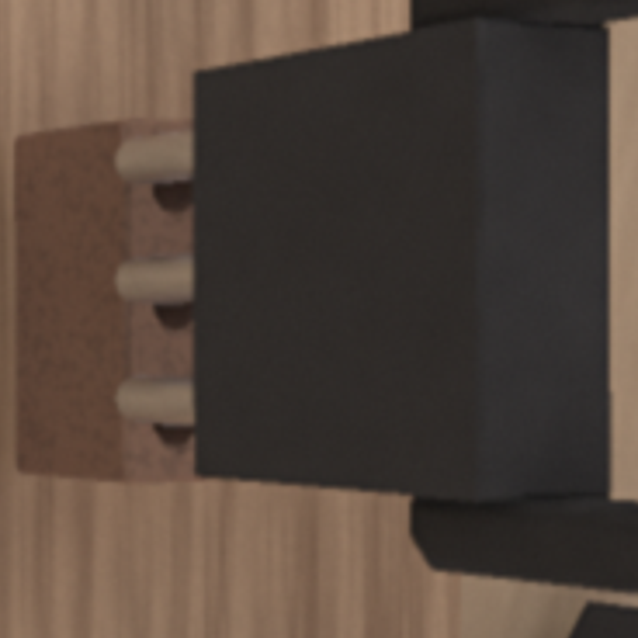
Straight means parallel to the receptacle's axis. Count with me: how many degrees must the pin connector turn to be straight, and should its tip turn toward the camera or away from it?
3 degrees, toward the camera.
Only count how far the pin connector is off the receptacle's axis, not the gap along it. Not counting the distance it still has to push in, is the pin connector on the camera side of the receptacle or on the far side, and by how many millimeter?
On the camera side, 4.3 mm.
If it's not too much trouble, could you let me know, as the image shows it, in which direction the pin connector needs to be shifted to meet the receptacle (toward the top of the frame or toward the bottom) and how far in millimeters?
Toward the bottom of the frame, 1.5 mm
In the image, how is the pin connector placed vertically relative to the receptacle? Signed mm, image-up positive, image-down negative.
+1.5 mm
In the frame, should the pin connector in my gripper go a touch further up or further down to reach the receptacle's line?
down
